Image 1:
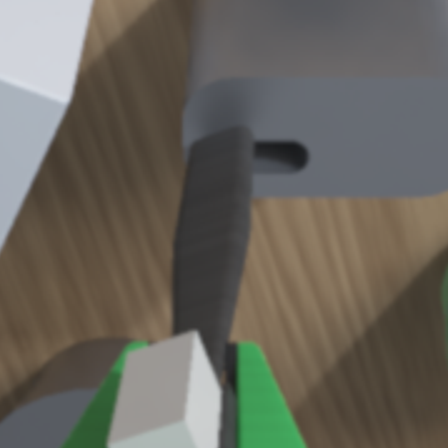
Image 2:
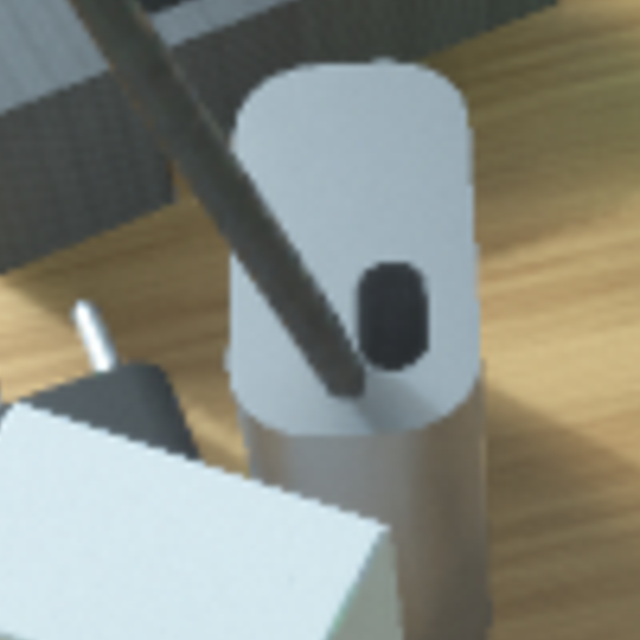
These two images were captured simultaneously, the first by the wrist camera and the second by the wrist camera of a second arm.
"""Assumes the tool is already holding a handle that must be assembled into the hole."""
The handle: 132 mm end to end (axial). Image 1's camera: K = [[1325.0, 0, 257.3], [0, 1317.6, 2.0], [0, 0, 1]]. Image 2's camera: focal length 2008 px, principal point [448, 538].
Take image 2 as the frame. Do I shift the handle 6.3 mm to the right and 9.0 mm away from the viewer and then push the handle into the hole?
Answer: No. Tilt the handle's rear end 17° to the right, pivoting on its leading end. Twist it 20° clockwise, as seen from its rear end. Then make that move, and push it straight in.

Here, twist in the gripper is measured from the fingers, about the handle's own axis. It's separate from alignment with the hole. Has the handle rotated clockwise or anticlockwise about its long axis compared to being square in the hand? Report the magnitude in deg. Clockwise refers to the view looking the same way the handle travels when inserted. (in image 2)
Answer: 20° anticlockwise
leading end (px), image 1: [222, 138]
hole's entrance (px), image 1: [268, 157]
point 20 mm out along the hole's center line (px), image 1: [268, 217]
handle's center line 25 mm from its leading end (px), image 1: [217, 180]
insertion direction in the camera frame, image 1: [0.00, -0.49, 0.87]
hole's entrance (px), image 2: [392, 314]
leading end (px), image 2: [346, 374]
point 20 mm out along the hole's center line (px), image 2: [381, 204]
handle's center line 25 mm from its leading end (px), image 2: [262, 247]
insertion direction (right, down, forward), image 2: [0.04, 0.53, 0.84]
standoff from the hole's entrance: 1.0 mm
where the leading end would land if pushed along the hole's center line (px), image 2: [347, 379]
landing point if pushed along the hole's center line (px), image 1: [222, 135]
